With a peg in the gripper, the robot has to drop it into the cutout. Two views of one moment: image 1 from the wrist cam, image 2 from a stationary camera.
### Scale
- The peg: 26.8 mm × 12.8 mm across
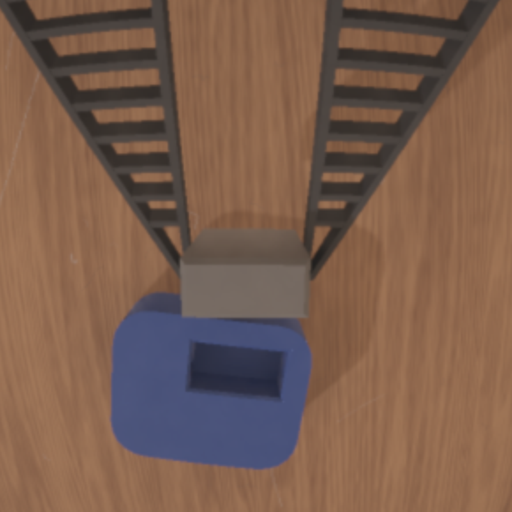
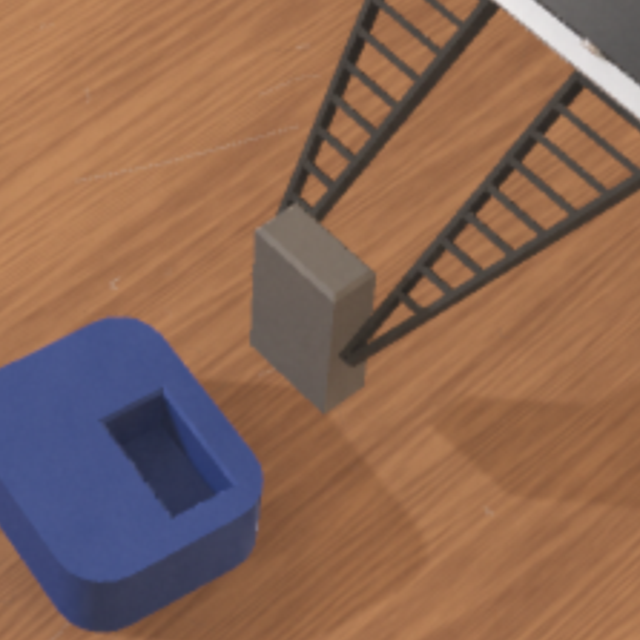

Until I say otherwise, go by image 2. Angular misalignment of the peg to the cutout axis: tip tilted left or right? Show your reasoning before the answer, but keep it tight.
Tip at [306, 368]
30 mm back along its center line: [312, 292]
If it were straight, that would be at [316, 293]
The difference has a component of 4.4 px left
At about 4.36 px/mm, that's 4.4 / 4.36 = 1.0 mm
Its rear end leans asin(1.0 / 30) = 2° that way, so its tip points right
Answer: right
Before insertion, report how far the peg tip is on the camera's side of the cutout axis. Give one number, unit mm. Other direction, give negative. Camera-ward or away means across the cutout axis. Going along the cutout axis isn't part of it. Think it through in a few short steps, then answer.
Image 2: tip at [306, 368], cutout at [168, 452]
Image 1: tip at [248, 249], cutout at [237, 371]
Let g be the gap along the axis, d the offset away from image 2's camera, and s the offset to the right in image 2
s ≈ 30.6 mm
In image 2 it looks 21.8 mm out along the axis: 0.54 g + 0.84 d - 0.04 s = 21.8
In image 1 it looks -35.7 mm out along the axis: 0.4 g - 0.64 d - 0.66 s = -35.7
Solving: g = 2.5 mm, d = 25.8 mm
Answer: -25.8
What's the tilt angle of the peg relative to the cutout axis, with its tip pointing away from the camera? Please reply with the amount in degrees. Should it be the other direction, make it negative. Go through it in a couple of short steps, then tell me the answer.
If it were straight, the peg would be seen about 35° from end-on
It's seen about 36° from end-on
Its rear end leans 36 - 35 = 1° farther from the camera, so its tip points closer to the camera
Answer: -1
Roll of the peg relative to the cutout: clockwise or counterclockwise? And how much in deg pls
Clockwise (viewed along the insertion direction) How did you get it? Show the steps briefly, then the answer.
Across its tip, its midline runs from [272, 337] to [340, 400]
Matched to the cutout, that would run from [277, 334] to [335, 403]
So it's rolled about 7° counterclockwise
Answer: counterclockwise, 7°
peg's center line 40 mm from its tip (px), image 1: [245, 282]
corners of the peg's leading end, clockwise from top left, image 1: [207, 232], [290, 232], [289, 267], [208, 266]
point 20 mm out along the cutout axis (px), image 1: [237, 399]
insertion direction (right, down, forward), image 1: [-0.01, -0.23, 0.97]
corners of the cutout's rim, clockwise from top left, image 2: [104, 421], [162, 391], [233, 483], [173, 515]
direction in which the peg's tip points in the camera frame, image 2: [-0.01, 0.58, 0.82]
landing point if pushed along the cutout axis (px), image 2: [305, 374]
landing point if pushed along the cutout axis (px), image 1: [248, 248]
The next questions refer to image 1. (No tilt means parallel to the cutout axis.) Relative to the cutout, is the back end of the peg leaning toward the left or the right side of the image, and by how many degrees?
Toward the left side, 2 degrees
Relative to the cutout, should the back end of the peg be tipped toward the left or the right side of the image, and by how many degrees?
Toward the right side, 2 degrees
